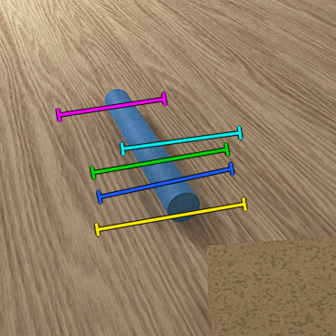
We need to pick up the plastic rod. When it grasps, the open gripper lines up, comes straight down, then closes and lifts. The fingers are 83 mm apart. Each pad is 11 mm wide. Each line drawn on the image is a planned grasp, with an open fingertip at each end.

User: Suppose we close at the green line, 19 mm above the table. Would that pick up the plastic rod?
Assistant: No.
